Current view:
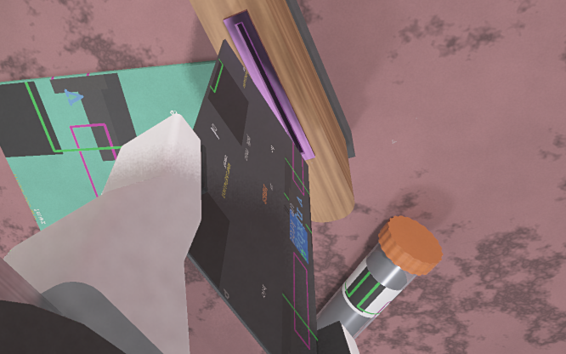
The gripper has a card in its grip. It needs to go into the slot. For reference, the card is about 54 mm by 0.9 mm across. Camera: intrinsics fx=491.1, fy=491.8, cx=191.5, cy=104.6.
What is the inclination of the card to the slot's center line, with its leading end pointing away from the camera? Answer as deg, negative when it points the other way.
+4
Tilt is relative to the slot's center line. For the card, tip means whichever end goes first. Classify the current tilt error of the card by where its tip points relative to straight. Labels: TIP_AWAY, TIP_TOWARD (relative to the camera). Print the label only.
TIP_AWAY
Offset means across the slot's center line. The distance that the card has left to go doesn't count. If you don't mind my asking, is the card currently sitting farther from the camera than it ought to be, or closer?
farther
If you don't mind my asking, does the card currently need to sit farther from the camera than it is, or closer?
closer
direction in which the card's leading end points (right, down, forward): [0.17, -0.47, 0.87]
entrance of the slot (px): (272, 93)
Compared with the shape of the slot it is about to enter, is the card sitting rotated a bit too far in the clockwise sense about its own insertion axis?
No
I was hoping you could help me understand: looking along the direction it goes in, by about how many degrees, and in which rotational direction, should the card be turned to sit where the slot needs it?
8° clockwise
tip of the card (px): (267, 105)
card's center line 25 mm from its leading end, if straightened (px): (263, 151)
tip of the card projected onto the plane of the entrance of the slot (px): (268, 95)
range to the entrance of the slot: 17.0 cm
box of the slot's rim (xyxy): [237, 25, 302, 152]
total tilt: 4°
